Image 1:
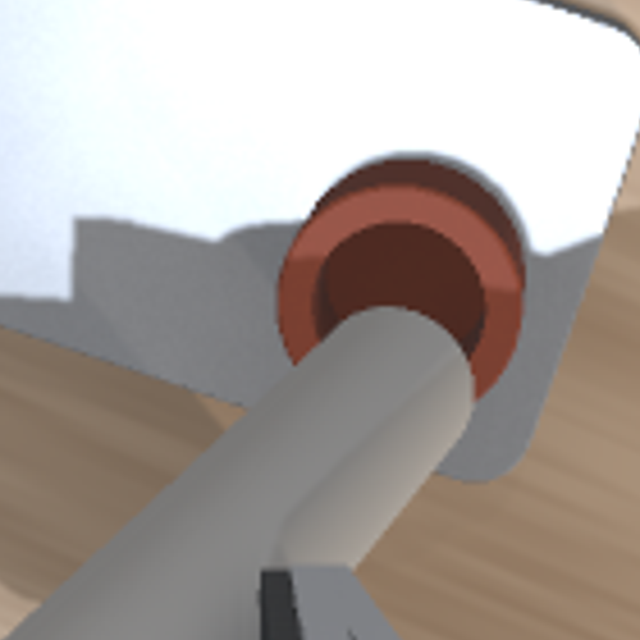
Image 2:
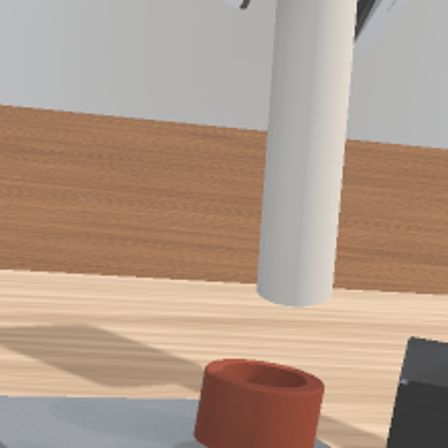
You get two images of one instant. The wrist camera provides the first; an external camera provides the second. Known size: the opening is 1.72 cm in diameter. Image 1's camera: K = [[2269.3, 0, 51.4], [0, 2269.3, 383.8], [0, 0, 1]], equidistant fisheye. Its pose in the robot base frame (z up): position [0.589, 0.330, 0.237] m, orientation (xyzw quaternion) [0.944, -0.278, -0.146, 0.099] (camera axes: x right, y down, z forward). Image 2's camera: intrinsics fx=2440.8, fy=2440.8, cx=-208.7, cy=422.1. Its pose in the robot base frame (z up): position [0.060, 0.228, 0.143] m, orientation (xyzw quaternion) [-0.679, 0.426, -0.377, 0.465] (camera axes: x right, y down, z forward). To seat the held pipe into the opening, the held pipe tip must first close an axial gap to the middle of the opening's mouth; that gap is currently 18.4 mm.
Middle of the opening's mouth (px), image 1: (398, 307)
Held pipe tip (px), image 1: (394, 385)
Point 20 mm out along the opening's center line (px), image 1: (381, 360)
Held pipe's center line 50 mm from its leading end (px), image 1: (181, 615)
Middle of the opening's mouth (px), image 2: (265, 375)
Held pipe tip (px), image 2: (294, 290)
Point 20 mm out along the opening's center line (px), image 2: (281, 280)
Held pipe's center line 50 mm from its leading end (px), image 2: (312, 53)
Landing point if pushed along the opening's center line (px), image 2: (278, 378)
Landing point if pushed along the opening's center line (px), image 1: (409, 335)
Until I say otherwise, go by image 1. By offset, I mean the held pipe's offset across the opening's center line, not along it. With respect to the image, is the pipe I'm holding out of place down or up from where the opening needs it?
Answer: down
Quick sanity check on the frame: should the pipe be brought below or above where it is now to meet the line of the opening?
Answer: Above
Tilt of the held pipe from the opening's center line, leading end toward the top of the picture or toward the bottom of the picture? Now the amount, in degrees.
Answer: Up, 5 degrees
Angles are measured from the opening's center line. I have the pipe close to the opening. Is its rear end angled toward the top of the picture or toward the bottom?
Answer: Bottom
